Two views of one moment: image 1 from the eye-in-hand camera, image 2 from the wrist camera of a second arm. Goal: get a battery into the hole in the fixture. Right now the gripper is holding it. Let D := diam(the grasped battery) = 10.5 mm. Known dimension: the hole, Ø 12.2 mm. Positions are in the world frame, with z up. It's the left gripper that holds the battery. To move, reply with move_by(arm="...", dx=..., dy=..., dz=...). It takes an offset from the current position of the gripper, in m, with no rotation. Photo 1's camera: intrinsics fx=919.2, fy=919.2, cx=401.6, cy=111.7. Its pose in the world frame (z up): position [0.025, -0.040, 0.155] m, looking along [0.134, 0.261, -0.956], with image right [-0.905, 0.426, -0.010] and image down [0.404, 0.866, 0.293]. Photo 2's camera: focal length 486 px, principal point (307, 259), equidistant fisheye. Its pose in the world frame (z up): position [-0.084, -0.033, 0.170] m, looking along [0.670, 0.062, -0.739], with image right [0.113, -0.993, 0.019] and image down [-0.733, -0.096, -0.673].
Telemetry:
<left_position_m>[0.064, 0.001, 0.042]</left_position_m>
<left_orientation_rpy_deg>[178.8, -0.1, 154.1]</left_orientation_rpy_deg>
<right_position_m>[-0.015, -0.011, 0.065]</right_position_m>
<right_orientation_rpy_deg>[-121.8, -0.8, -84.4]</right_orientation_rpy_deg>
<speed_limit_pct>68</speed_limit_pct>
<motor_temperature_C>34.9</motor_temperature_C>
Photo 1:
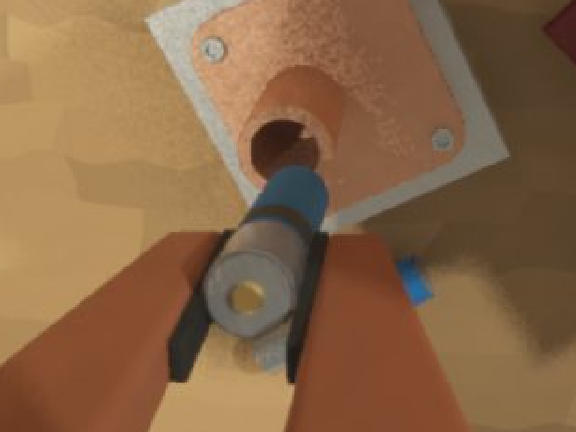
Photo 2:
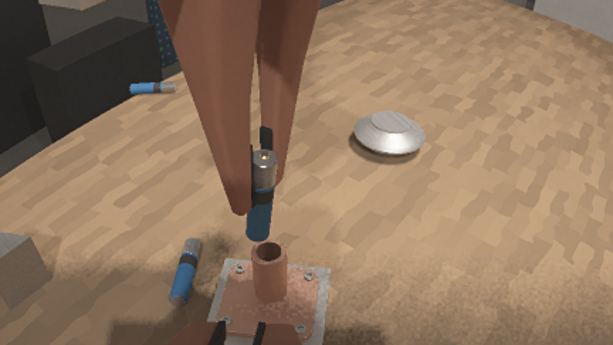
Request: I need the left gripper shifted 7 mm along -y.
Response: move_by(arm="left", dx=0.000, dy=-0.007, dz=0.000)
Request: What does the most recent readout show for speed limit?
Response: 68%
